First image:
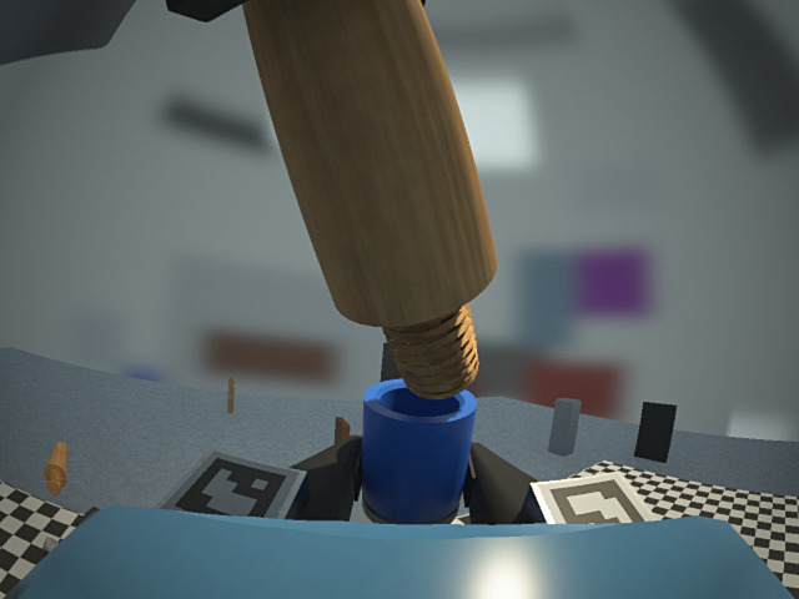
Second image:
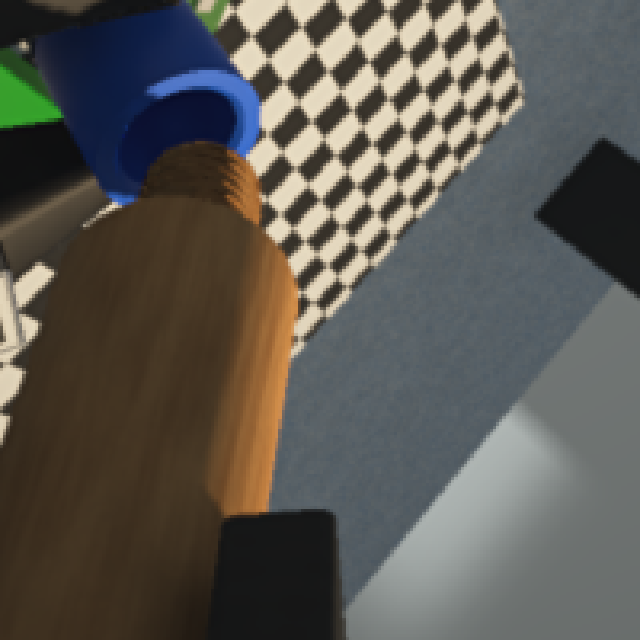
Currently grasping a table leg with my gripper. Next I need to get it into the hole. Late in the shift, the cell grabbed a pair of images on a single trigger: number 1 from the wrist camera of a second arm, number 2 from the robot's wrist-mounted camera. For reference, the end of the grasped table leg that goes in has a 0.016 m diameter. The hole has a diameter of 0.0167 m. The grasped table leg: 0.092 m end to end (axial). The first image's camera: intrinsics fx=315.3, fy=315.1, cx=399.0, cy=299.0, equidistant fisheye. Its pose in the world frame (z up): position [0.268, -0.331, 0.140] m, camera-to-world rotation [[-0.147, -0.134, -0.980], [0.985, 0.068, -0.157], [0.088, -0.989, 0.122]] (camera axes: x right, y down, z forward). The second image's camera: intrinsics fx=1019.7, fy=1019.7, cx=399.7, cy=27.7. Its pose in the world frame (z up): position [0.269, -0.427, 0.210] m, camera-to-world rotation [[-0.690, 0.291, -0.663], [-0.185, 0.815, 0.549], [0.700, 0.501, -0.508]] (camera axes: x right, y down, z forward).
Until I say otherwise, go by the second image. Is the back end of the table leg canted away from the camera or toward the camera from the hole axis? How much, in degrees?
Toward, 28 degrees
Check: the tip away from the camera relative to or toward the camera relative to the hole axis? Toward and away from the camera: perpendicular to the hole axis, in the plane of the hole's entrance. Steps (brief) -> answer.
The second image: tip at (203, 191), hole at (182, 142)
The first image: tip at (440, 370), hole at (420, 397)
Let g be the gap along the axis, d the offset away from the second image's camera, and s the offset to the right in the second image
s ≈ -1.2 mm
In the second image it looks 6.9 mm out along the axis: 0.74 g + 0.67 d = 6.9
In the first image it looks 3.7 mm across the axis (right is positive): 0.92 d - 0.38 s = 3.7
Solving: g = 6.1 mm, d = 3.5 mm
Answer: Away
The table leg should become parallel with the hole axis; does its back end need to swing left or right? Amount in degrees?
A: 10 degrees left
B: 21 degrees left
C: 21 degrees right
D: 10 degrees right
C
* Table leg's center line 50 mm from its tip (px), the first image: (361, 102)
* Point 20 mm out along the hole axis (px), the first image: (427, 301)
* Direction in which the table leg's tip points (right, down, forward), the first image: [0.27, 0.79, 0.55]
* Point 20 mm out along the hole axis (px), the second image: (248, 245)
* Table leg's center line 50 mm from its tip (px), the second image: (132, 488)
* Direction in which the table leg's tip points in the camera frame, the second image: [-0.06, -0.36, 0.93]
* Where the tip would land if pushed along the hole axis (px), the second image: (184, 162)
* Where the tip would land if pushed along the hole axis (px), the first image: (438, 397)
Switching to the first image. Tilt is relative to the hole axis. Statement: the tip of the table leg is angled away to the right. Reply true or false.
true
